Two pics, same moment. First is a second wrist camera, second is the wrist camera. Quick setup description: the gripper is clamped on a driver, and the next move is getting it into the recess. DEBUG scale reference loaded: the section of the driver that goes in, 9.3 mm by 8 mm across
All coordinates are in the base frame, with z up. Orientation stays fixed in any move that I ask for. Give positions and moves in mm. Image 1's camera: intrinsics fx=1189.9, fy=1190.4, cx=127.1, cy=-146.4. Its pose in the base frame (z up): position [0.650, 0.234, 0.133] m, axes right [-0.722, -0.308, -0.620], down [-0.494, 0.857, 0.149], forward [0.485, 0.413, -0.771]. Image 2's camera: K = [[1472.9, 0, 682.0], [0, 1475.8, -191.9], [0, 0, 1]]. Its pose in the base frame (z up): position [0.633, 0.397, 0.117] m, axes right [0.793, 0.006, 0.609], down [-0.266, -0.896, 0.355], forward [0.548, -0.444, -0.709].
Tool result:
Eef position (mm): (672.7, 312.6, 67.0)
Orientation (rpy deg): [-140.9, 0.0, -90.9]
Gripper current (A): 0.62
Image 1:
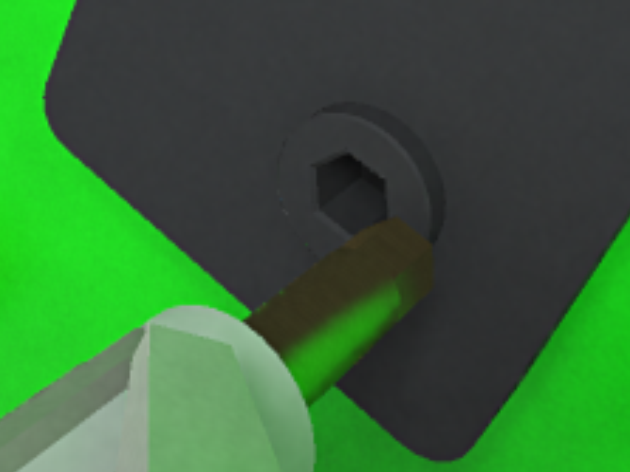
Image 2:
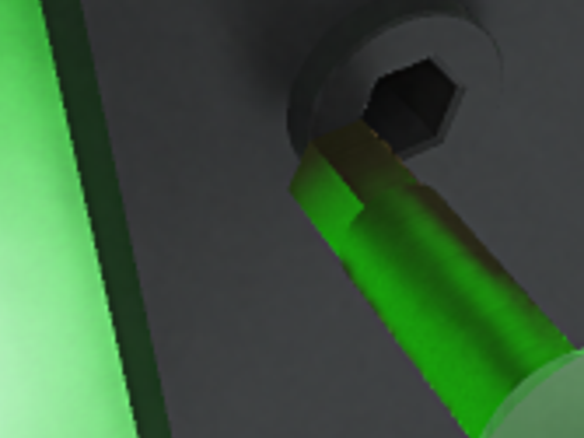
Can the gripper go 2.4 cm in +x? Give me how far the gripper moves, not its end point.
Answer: (24.0, 0.0, 0.0)
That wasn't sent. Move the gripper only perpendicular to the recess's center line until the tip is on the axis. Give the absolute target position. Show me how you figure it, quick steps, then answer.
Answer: Now at (672.7, 312.6, 67.0)
Move by (8.4, -0.1, 0.0)
x: 672.7 + 8.4 = 681.1
y: 312.6 - 0.1 = 312.5
z: 67.0 + 0.0 = 67.0
Answer: (681.1, 312.5, 67.0)
